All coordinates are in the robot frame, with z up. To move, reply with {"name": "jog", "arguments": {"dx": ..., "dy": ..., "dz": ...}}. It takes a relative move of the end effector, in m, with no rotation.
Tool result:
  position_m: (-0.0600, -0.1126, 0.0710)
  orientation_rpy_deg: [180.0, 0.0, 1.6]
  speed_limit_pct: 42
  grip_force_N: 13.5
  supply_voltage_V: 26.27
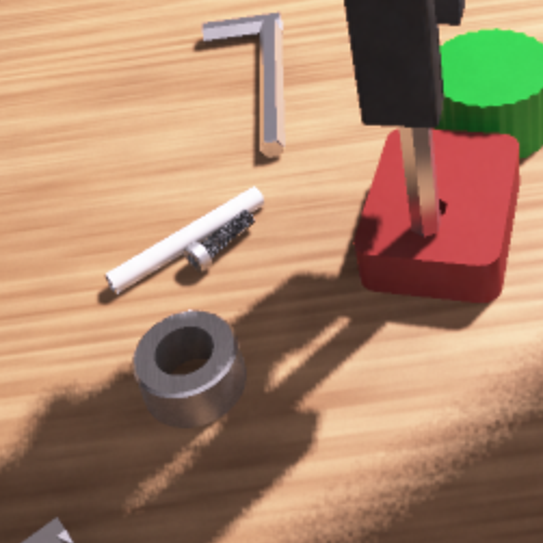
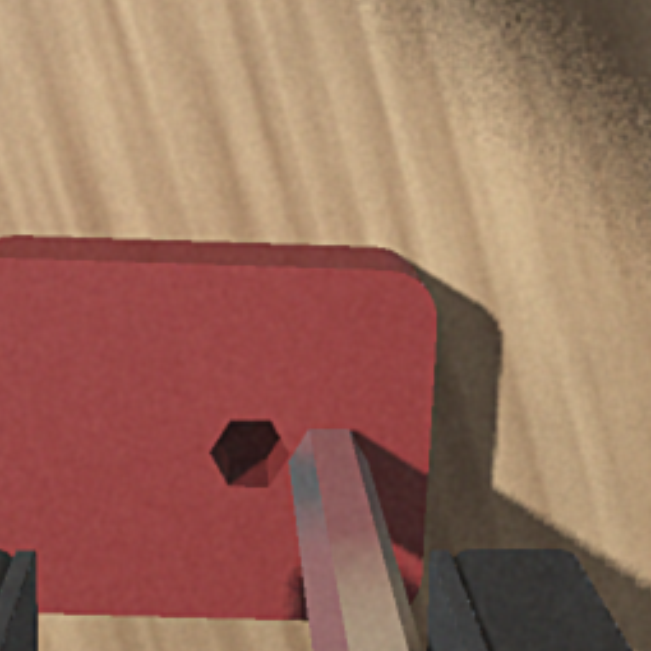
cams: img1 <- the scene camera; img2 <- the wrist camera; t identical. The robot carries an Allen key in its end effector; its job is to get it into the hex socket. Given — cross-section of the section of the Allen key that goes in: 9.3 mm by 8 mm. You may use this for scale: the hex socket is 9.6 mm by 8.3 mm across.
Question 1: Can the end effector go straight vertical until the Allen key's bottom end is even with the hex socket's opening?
{"name": "jog", "arguments": {"dx": 0.0000, "dy": 0.0000, "dz": -0.0011}}
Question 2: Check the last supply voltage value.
26.27 V
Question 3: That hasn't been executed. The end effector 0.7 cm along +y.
{"name": "jog", "arguments": {"dx": 0.0000, "dy": 0.0070, "dz": 0.0000}}
